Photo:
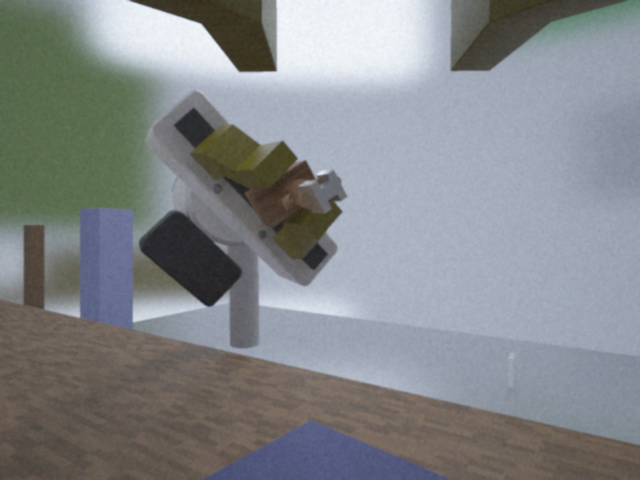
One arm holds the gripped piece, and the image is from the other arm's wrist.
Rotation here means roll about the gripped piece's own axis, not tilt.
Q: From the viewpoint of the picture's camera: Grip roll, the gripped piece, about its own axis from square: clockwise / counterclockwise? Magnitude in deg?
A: 13.0° clockwise
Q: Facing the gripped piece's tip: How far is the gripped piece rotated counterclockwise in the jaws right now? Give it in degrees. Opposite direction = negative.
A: -13.0
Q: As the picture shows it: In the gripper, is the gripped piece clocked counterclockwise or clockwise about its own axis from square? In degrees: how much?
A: 13.0° clockwise
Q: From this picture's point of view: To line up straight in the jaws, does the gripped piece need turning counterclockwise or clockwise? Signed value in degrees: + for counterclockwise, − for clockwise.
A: 13.0
